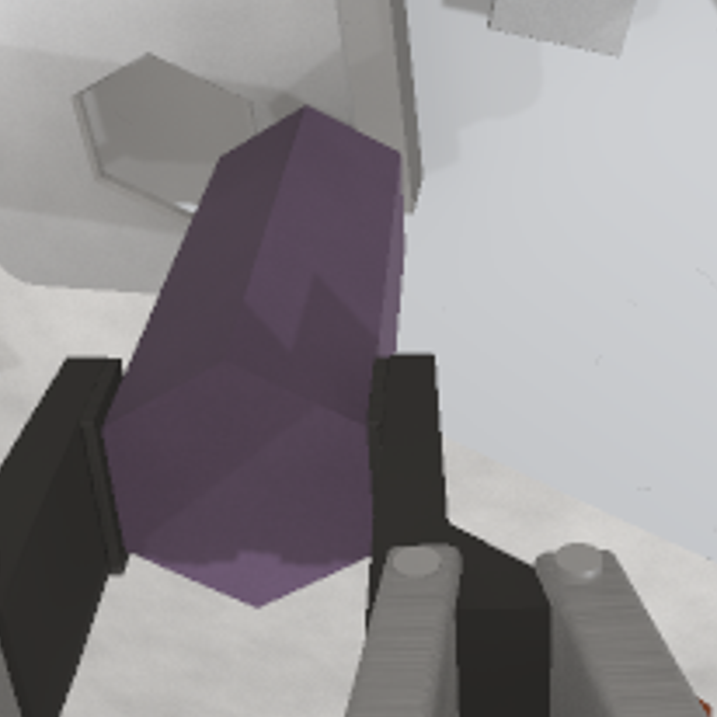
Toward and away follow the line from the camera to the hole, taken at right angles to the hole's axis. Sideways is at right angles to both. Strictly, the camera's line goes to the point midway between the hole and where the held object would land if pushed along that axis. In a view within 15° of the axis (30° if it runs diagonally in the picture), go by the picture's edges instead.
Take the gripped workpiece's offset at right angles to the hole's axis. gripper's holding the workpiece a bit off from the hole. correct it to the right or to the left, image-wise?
to the left
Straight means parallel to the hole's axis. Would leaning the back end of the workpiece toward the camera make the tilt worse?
Yes
